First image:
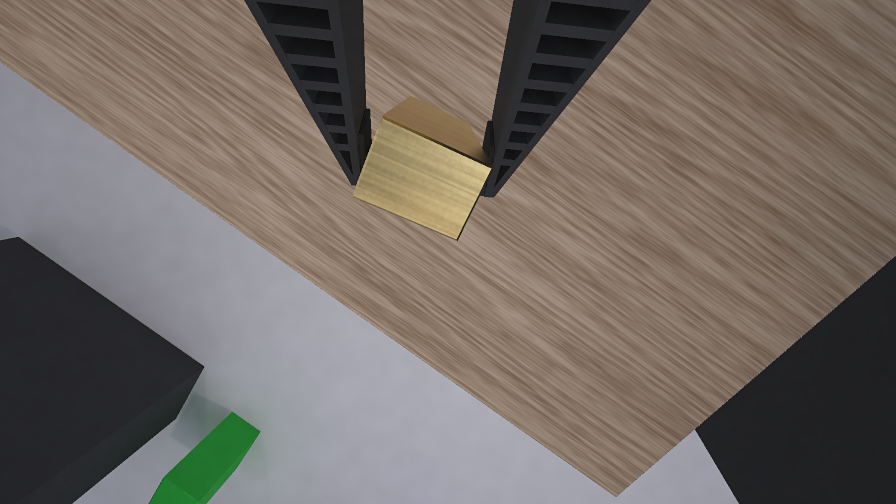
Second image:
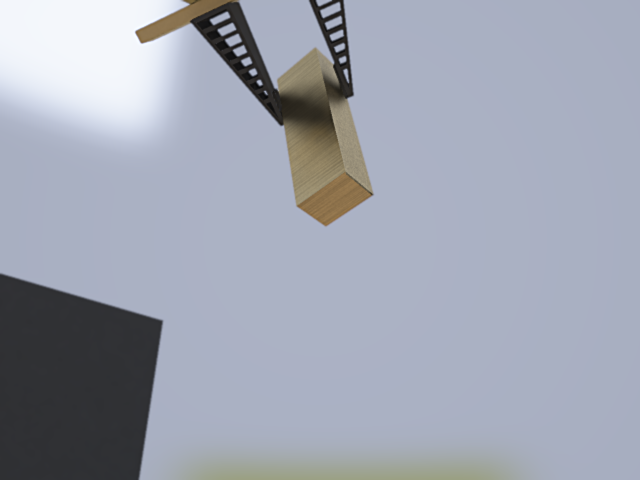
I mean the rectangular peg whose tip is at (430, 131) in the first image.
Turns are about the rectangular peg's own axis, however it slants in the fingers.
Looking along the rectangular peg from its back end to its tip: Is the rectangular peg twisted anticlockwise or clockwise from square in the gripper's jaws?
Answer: clockwise
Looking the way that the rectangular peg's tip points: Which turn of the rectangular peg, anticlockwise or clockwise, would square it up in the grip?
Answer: anticlockwise
